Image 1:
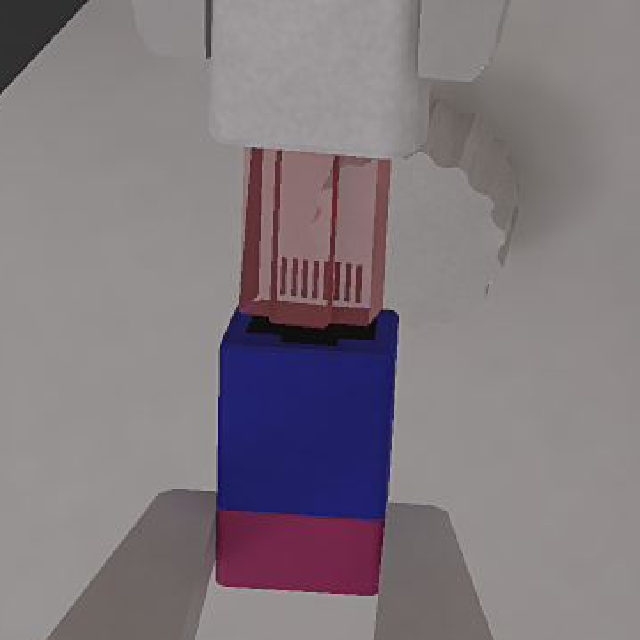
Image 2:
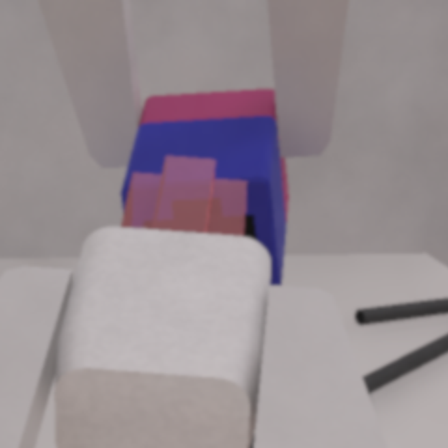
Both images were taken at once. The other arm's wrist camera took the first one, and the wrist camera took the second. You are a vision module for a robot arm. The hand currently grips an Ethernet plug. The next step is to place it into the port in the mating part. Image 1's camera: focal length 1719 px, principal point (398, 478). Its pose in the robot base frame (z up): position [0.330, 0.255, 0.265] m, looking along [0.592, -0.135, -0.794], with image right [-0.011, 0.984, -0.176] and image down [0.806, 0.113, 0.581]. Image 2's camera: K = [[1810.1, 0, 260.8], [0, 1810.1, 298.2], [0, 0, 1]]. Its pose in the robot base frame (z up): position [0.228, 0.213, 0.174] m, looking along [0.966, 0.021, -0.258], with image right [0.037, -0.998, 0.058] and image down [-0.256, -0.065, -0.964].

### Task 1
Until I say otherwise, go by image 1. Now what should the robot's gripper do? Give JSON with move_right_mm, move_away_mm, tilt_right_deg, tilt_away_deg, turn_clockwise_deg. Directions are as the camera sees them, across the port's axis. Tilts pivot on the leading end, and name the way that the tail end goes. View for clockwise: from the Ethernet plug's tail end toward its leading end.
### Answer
{"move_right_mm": 0.1, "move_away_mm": 6.7, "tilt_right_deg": 0, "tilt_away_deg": -2, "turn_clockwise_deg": -9}

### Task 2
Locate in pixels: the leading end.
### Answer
(311, 312)

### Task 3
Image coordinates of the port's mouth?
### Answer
(312, 326)

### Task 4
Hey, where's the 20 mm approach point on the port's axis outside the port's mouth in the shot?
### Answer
(321, 111)

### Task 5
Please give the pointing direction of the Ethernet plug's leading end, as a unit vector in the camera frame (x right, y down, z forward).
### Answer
[-0.06, 0.94, 0.33]

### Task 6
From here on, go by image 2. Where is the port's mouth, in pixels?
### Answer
(201, 246)

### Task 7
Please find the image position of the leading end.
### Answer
(189, 203)

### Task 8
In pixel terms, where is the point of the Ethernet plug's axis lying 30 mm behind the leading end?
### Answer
(161, 368)

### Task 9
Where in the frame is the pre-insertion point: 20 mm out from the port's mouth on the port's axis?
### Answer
(185, 343)

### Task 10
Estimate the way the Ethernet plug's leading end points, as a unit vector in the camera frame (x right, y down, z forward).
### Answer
[0.05, -0.53, 0.85]

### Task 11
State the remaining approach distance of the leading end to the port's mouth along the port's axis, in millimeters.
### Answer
3 mm

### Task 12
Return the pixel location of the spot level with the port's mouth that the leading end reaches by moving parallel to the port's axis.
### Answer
(191, 189)

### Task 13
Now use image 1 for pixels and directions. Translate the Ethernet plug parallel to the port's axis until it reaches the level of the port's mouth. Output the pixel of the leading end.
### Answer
(310, 347)

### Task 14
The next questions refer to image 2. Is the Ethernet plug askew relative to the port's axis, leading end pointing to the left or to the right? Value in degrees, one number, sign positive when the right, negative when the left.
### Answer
-0.5
